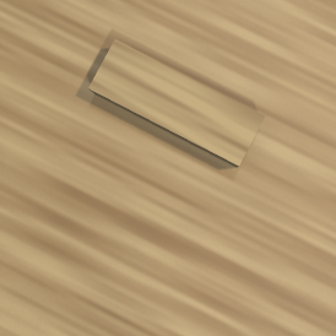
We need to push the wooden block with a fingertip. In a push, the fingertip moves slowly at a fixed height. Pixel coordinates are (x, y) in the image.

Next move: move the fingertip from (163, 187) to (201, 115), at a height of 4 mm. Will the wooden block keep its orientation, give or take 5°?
No
